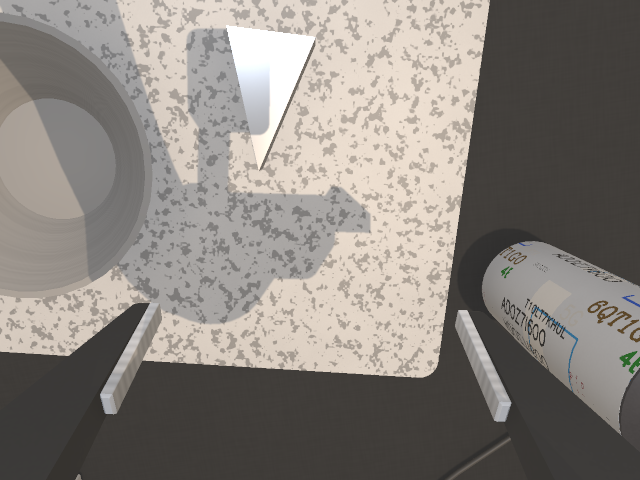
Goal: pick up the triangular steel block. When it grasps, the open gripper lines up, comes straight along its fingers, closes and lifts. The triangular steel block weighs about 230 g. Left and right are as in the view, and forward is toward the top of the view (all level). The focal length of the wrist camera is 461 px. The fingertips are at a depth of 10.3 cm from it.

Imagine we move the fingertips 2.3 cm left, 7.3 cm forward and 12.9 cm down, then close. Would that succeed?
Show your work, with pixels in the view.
Open fingertips: (188, 57) and (332, 62)
Their height above the table: 3.4 cm
Way in: clear.
Between the pads: nothing. They close 1.4 cm short of it.
Answer: No

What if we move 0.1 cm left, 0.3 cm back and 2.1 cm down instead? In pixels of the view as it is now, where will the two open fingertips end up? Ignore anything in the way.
(181, 292) and (427, 298)

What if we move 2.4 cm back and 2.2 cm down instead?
(193, 361) and (427, 366)

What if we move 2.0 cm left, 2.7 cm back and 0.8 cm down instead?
(100, 401) and (361, 406)

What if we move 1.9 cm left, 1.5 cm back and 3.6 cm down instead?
(142, 312) and (357, 317)

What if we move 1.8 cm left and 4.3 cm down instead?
(148, 260) and (359, 265)

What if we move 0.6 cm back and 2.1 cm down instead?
(188, 304) and (431, 309)

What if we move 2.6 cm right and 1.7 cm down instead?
(282, 285) and (533, 291)

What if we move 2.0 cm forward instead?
(154, 221) and (461, 230)
